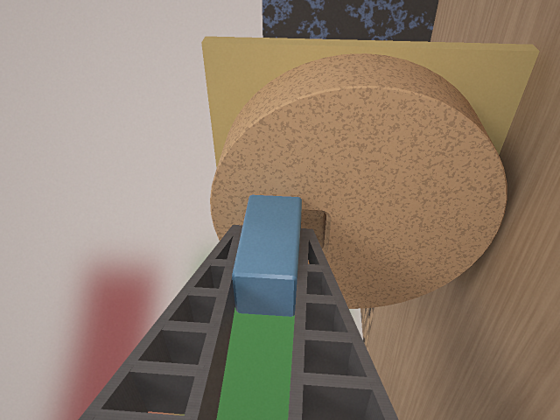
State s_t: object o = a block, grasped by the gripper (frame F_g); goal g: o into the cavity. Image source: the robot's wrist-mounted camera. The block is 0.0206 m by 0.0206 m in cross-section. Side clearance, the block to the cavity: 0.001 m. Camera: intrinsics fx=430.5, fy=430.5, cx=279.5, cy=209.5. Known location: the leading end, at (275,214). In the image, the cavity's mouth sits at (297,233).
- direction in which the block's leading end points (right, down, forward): [0.08, -0.64, 0.77]
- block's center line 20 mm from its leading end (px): (271,250)
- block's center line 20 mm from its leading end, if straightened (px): (271,250)
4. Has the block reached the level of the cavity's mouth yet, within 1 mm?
yes
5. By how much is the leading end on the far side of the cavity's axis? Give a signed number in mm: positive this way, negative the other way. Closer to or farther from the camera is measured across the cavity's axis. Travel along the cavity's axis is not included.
-9.3
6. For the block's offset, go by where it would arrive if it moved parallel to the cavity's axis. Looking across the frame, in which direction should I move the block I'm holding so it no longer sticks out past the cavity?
To the right.
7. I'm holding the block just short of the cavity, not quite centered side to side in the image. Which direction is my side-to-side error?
Leftward.
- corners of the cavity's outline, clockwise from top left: (270,211), (327,214), (323,253), (271,250)
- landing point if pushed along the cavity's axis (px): (275,214)
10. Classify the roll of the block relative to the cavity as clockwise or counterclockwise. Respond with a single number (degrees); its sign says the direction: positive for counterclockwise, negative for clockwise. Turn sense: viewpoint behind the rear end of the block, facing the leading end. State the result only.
0.0
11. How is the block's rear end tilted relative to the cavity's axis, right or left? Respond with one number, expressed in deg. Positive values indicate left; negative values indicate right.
0.0
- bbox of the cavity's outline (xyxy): [270, 211, 327, 253]
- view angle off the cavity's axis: 43.8 degrees
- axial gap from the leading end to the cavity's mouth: 0.3 mm
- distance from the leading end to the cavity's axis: 13.4 mm
